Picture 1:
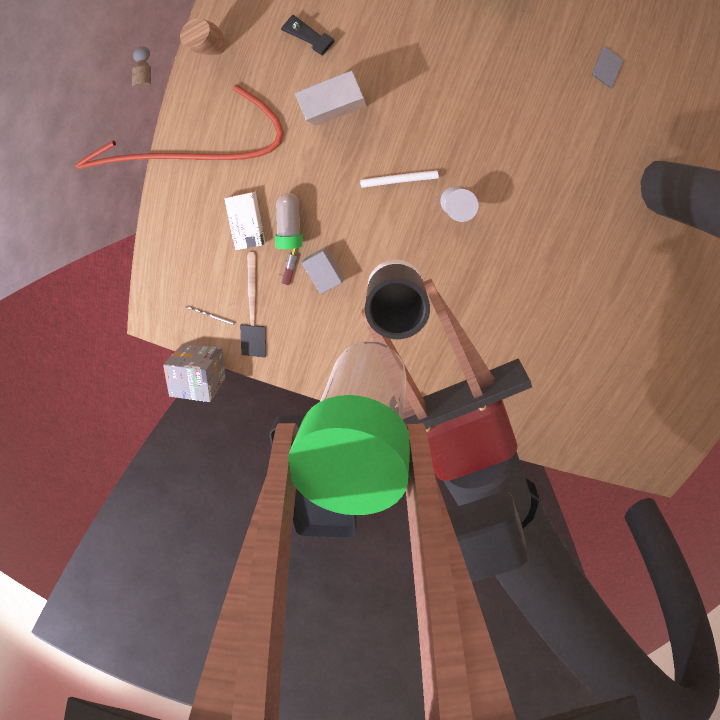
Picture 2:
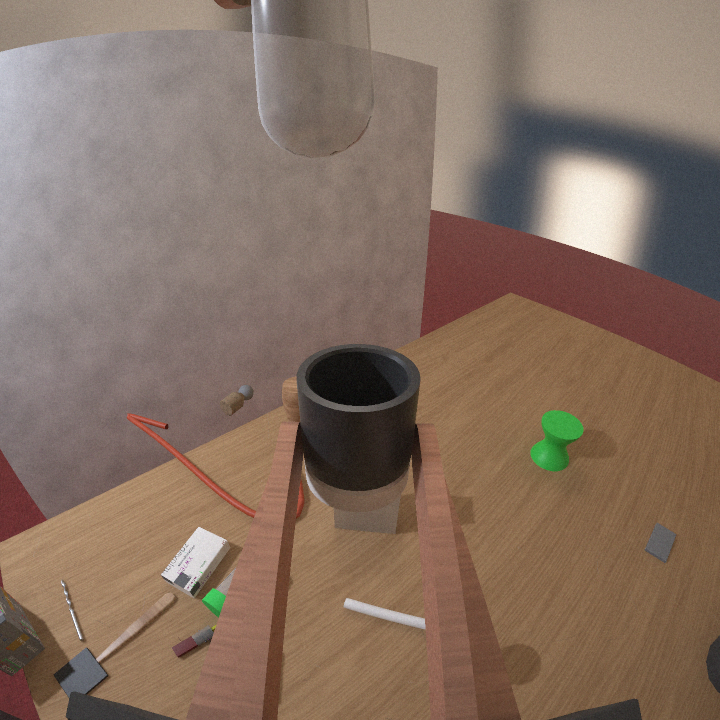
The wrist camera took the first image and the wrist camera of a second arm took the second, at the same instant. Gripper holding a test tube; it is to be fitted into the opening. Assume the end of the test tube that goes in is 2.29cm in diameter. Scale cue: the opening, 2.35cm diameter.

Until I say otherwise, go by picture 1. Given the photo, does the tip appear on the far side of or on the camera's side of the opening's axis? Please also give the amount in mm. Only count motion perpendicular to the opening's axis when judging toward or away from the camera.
0 mm

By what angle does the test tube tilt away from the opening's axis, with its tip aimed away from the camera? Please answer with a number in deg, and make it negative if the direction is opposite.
0

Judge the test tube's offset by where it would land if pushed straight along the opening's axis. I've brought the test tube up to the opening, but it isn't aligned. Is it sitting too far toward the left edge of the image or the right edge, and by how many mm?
The left edge, 9 mm

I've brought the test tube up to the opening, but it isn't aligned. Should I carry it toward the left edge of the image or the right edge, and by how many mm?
The right edge, 9 mm

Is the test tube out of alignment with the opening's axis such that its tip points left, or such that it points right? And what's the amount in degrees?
5° right

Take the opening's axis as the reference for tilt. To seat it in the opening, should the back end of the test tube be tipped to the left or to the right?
right
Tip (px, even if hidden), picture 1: (373, 360)
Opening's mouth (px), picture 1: (397, 309)
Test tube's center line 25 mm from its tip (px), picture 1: (363, 403)
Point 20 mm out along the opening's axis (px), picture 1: (398, 327)
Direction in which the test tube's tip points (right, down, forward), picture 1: [0.14, -0.48, 0.87]
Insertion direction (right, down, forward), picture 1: [0.06, -0.47, 0.88]
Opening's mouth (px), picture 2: (358, 373)
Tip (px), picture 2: (320, 157)
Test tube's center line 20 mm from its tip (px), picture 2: (313, 63)
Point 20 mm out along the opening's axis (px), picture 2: (359, 293)
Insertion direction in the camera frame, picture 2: [-0.01, 0.86, 0.51]
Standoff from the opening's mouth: 48 mm
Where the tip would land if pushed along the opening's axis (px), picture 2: (325, 363)
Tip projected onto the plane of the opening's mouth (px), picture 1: (376, 308)
